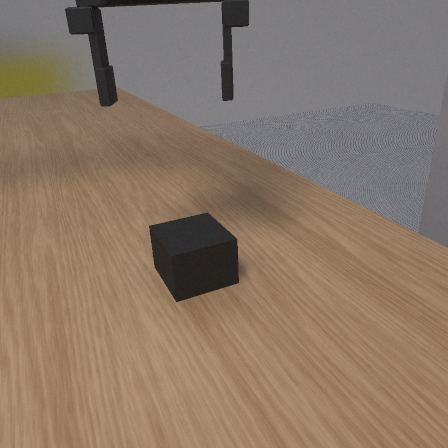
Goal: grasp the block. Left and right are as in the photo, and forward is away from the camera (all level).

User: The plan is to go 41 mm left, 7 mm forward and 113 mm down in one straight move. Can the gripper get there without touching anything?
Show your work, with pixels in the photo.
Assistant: Path of the gripper's tip: [168, 100] to [134, 242]
Height above the table: 146 mm to 32 mm
After 112 mm, a finger hits the block at [183, 225].
Answer: No
